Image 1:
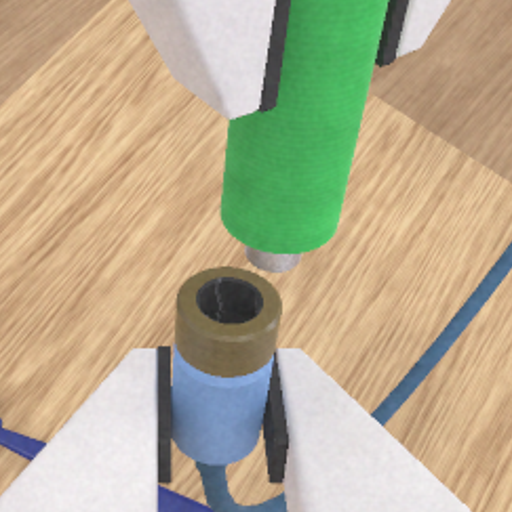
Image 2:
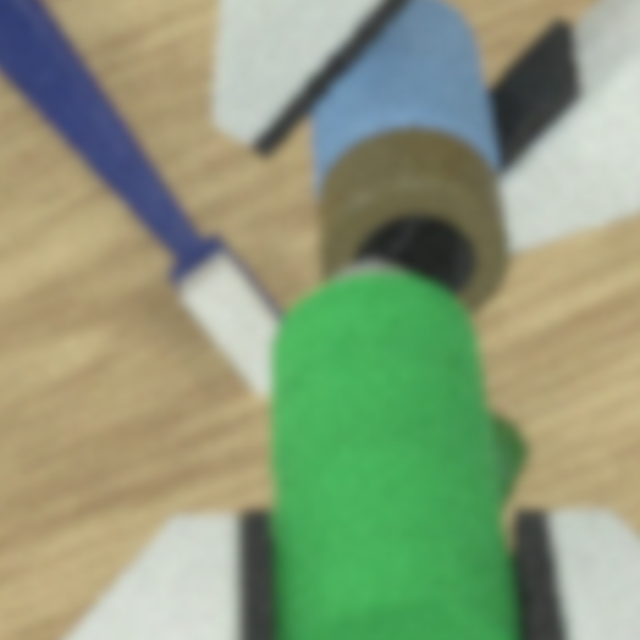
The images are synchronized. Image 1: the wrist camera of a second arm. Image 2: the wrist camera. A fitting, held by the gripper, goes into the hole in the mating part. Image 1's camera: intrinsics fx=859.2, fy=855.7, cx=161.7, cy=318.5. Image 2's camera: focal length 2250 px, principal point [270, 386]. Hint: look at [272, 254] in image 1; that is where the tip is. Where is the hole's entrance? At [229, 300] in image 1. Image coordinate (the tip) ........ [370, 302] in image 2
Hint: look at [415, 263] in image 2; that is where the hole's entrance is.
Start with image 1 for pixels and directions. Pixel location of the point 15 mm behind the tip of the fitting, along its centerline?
[293, 125]

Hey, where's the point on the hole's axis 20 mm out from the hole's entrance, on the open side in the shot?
[248, 140]

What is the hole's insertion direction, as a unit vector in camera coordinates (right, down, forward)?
[-0.03, 0.69, 0.72]

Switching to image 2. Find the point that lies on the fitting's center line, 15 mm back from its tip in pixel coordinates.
[384, 483]

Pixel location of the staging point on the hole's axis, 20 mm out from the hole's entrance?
[440, 493]

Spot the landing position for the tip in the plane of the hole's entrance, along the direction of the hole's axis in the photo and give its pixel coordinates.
[365, 231]

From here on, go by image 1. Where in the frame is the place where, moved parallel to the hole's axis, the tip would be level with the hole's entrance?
[265, 301]

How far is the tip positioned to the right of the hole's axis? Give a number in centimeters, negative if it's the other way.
+0.37

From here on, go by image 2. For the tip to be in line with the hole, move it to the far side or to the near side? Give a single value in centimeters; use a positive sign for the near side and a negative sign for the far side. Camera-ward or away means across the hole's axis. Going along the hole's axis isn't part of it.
-0.26
